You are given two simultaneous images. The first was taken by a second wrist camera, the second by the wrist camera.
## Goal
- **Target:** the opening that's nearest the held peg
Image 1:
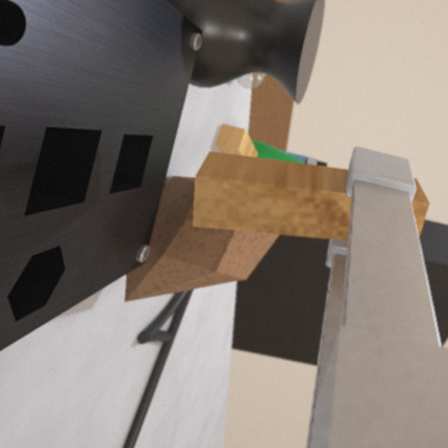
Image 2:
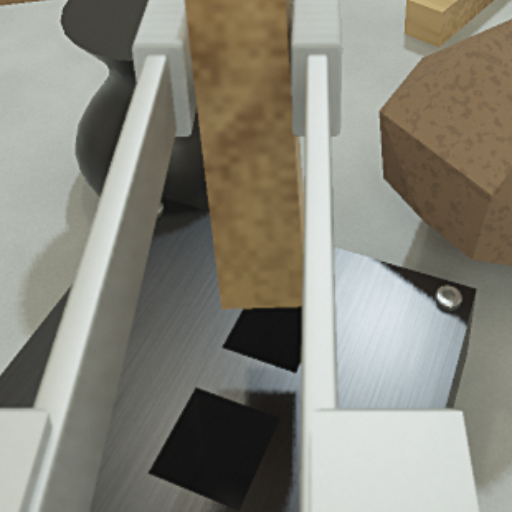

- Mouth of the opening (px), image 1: [132, 162]
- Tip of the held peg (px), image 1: [201, 187]
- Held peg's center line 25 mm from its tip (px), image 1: [287, 196]
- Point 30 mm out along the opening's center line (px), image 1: [231, 185]
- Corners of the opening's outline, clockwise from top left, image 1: [123, 134], [153, 135], [140, 187], [108, 194]
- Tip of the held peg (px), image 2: [266, 278]
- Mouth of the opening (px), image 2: [274, 327]
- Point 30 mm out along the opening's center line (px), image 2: [269, 232]
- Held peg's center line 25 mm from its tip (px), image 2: [256, 173]
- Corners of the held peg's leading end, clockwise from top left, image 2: [230, 253], [307, 250], [306, 306], [221, 309]
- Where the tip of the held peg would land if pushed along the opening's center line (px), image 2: [270, 351]
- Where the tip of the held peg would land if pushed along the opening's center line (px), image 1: [121, 168]
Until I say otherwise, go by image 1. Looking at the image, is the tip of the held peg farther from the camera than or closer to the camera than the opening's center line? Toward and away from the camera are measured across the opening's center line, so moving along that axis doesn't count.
Closer
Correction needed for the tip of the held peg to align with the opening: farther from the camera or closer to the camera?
Farther
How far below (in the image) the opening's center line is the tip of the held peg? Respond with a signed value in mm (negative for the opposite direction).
2
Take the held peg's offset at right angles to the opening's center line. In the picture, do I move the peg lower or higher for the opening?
Move it higher in the picture.
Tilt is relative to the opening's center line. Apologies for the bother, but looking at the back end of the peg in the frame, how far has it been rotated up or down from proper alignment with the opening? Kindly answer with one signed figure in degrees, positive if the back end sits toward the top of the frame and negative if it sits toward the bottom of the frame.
+7°
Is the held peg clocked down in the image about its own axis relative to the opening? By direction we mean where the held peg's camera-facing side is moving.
Yes
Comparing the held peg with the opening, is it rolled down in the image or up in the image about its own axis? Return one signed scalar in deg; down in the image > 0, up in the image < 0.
21
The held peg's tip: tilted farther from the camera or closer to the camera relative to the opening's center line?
Closer
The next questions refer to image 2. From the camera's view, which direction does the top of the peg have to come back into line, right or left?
Right
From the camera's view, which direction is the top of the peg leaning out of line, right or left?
Left
